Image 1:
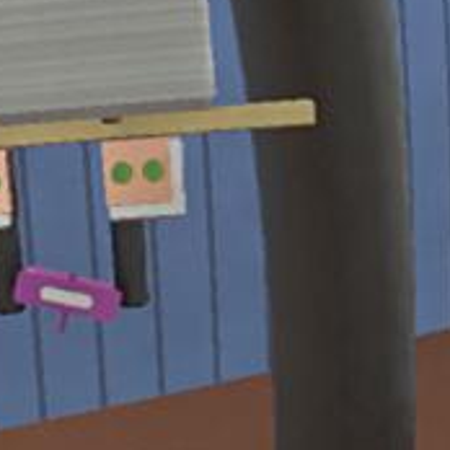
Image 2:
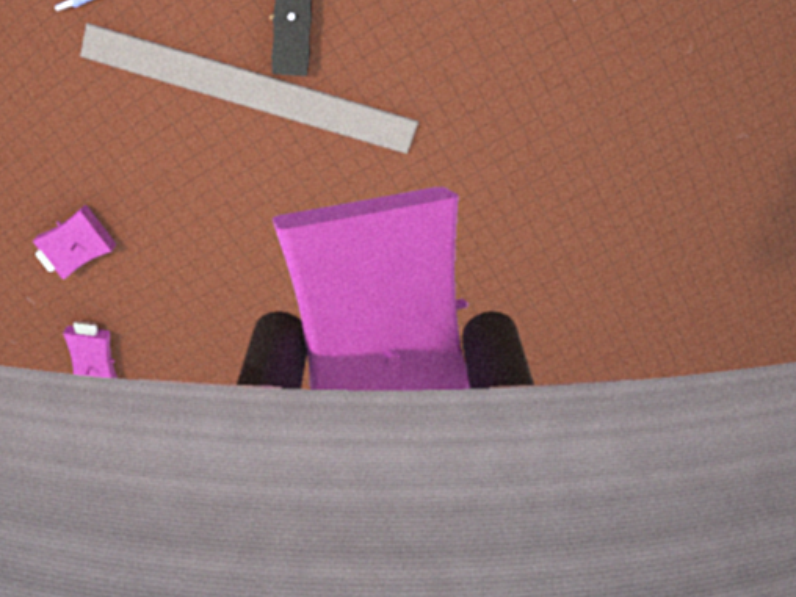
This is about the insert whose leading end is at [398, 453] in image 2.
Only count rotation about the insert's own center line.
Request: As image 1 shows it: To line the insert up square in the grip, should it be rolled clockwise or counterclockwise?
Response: Counterclockwise
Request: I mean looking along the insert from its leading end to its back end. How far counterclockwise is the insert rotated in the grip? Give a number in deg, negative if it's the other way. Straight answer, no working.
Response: -16
